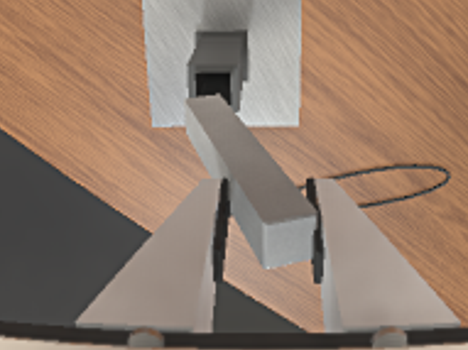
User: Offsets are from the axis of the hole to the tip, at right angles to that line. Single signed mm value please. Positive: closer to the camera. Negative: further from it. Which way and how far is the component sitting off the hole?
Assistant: -4.0
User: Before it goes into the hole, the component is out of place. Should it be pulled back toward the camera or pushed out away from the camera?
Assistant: Pulled back
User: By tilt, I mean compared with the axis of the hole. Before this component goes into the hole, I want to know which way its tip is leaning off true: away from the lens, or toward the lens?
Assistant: Away from the lens
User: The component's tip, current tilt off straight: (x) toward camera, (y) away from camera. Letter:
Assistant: y
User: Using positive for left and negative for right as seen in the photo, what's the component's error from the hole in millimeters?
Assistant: +1.4 mm
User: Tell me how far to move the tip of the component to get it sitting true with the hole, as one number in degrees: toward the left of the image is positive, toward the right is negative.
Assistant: -18°
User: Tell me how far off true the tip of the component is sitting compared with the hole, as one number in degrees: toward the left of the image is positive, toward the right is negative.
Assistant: 18°
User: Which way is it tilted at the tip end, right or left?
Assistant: left
